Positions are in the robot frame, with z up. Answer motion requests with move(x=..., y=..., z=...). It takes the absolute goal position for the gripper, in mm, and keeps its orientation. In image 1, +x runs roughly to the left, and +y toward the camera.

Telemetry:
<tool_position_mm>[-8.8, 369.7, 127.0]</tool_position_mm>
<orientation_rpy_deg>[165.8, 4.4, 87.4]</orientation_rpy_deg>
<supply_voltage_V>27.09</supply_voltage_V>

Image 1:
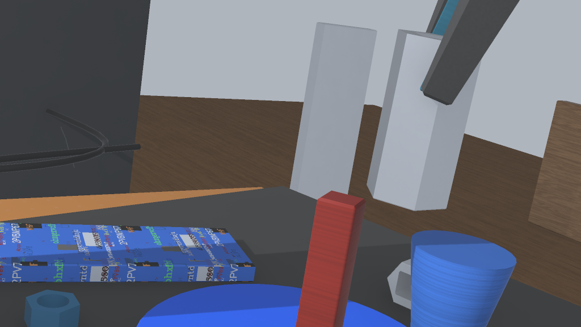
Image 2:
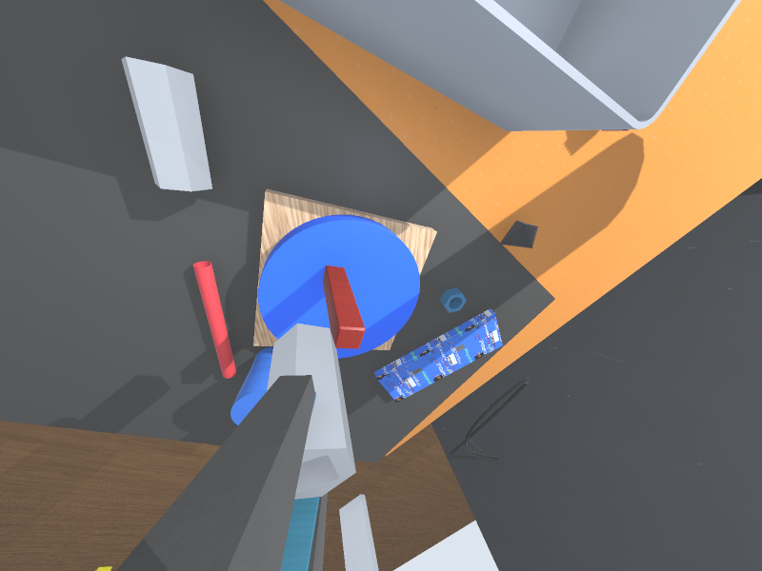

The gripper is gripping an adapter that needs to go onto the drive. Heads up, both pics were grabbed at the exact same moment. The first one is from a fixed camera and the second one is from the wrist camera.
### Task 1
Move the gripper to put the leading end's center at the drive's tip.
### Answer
move(x=9.4, y=364.2, z=122.1)
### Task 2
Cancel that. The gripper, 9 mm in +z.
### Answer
move(x=-8.8, y=369.7, z=136.0)
